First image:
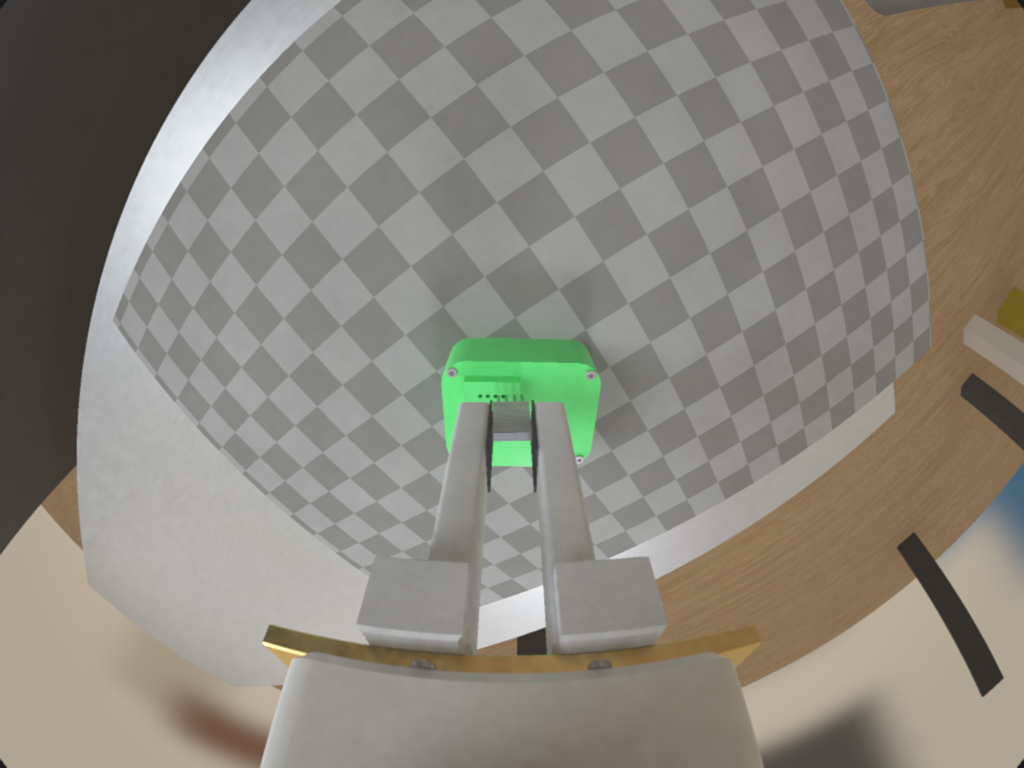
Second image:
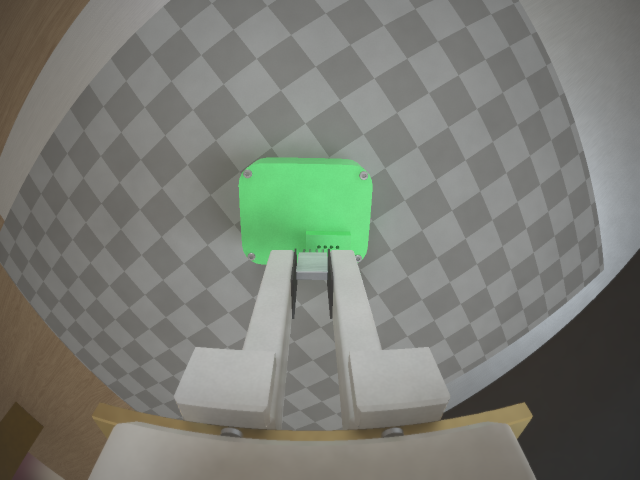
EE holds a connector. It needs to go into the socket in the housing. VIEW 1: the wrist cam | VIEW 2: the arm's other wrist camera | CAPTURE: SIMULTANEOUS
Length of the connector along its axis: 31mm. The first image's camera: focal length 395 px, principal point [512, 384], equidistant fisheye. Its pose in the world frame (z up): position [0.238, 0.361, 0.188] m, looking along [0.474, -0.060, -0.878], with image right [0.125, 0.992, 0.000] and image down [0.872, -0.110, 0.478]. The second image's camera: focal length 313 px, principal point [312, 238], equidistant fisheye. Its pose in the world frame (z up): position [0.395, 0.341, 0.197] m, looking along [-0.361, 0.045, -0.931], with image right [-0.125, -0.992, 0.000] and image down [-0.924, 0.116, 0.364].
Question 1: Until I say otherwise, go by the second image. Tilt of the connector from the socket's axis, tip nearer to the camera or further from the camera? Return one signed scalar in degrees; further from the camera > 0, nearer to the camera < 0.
0

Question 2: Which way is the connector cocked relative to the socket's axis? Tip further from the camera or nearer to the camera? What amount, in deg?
0°

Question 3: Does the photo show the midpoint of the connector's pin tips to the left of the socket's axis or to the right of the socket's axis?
left

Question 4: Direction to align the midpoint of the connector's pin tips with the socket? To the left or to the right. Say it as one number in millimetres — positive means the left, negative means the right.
-8.4

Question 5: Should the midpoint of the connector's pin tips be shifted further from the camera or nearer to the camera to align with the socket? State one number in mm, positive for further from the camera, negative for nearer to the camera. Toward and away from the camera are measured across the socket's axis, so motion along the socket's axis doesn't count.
-0.5
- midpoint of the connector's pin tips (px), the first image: [510, 395]
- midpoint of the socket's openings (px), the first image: [491, 396]
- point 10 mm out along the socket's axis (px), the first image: [490, 408]
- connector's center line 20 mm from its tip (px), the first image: [511, 421]
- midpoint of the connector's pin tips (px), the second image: [313, 250]
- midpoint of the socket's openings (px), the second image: [328, 247]
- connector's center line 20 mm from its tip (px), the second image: [312, 265]
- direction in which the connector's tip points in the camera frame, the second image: [0.03, -0.36, 0.93]
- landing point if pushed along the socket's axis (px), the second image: [313, 249]
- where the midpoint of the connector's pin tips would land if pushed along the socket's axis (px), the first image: [510, 394]
